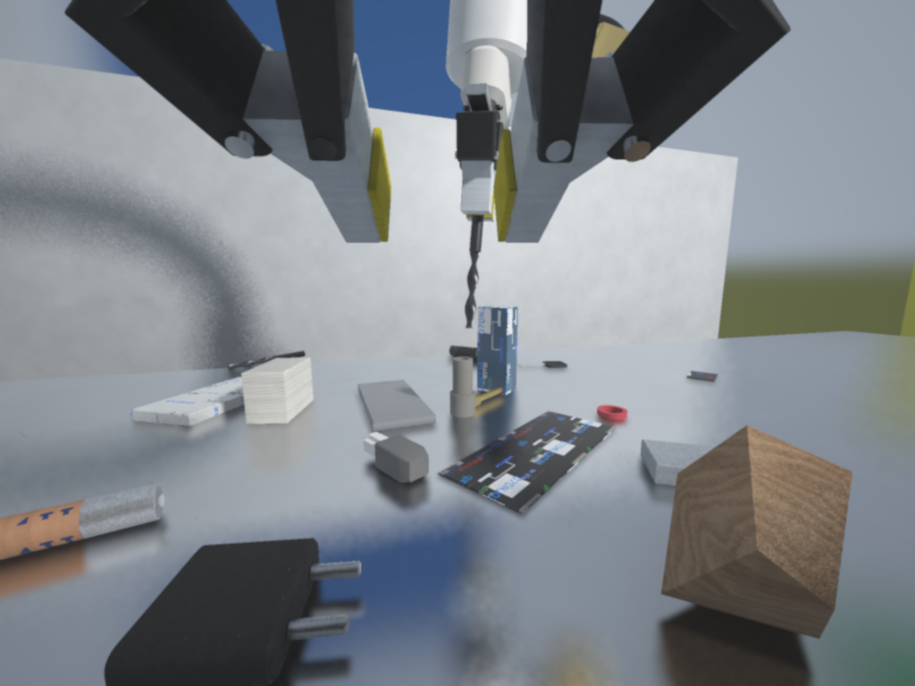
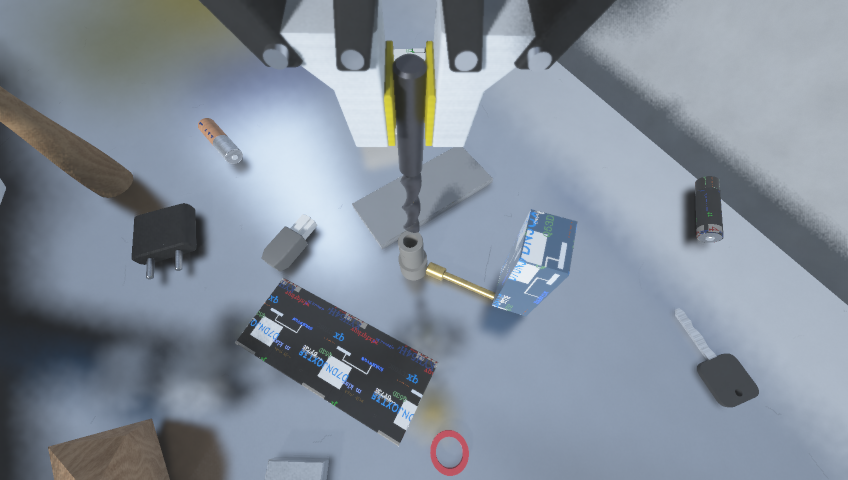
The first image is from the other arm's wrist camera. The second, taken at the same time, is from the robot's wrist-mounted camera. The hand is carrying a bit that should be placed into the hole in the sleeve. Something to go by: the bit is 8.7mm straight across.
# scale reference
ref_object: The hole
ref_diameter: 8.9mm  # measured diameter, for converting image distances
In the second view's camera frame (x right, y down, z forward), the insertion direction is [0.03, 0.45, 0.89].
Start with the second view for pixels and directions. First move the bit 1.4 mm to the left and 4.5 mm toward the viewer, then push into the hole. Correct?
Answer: Not yet. That move goes the wrong way. Tilt the bit's back end 2.6° to the left and 4.4° away from the viewer, pivoting on its lower end. Shift the bit 1.4 mm to the left and 4.5 mm away from the viewer. Then guide it straight in.
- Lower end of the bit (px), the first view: (468, 327)
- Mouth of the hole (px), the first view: (462, 358)
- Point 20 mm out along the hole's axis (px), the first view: (462, 332)
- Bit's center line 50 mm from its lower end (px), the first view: (474, 259)
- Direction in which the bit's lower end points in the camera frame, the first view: [-0.08, 0.99, 0.12]
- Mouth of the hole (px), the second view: (410, 240)
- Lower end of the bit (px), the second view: (411, 228)
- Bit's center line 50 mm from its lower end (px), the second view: (410, 175)
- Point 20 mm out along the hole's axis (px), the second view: (408, 224)
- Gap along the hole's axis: 22.9 mm
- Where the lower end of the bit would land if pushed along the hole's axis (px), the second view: (413, 247)
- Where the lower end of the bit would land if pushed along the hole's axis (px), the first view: (468, 358)
